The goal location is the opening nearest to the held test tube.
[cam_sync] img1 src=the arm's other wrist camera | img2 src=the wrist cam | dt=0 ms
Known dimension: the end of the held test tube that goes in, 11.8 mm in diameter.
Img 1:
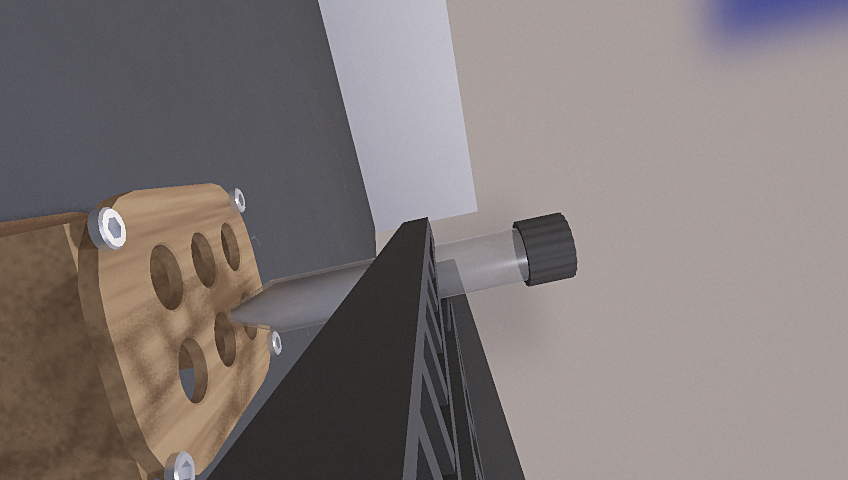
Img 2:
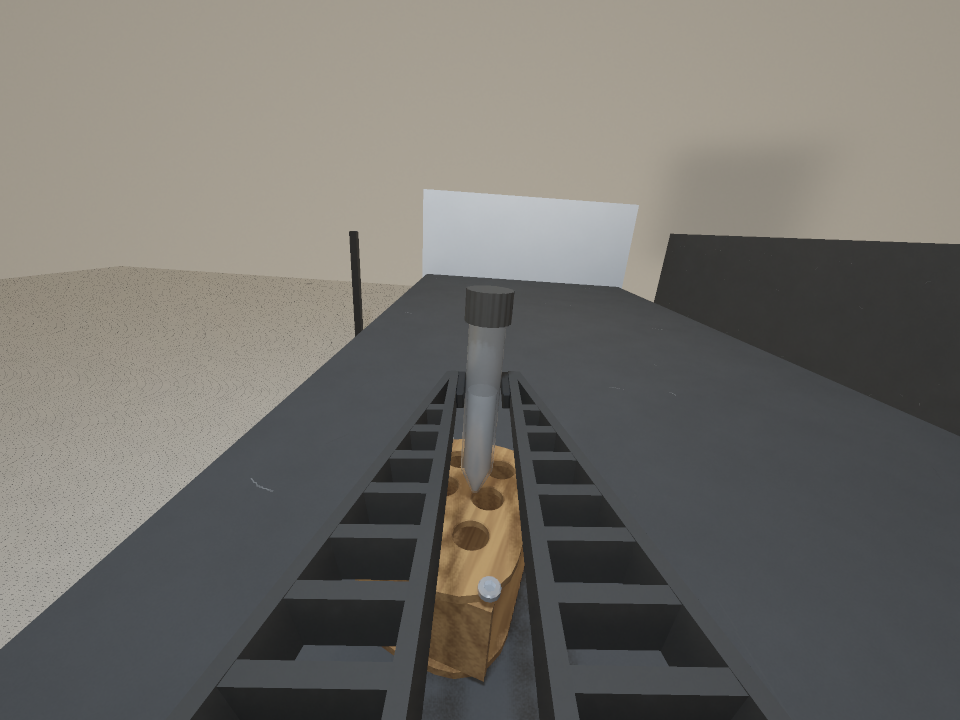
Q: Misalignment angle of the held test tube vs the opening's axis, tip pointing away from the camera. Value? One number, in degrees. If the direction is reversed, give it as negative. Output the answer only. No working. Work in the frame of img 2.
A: 0.0
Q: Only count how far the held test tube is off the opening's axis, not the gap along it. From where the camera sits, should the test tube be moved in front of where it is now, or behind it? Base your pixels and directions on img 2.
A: in front
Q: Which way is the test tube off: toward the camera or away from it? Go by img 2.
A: Away from the camera, 1 mm.
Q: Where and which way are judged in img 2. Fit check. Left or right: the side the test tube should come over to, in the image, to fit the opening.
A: Right
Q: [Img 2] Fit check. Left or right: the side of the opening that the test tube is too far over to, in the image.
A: Left
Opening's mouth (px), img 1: [227, 338]
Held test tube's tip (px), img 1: [229, 316]
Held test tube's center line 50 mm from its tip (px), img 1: [451, 269]
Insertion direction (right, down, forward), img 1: [-0.98, 0.21, -0.01]
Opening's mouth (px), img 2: [487, 497]
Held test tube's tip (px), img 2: [474, 490]
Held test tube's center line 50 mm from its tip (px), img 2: [484, 368]
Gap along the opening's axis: 2 mm
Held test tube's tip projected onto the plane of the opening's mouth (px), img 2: [474, 494]
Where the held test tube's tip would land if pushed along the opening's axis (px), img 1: [220, 318]
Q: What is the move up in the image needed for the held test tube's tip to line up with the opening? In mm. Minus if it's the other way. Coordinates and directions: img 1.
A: -5
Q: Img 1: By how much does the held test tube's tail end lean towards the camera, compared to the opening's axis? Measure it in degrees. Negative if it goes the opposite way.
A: 0.0
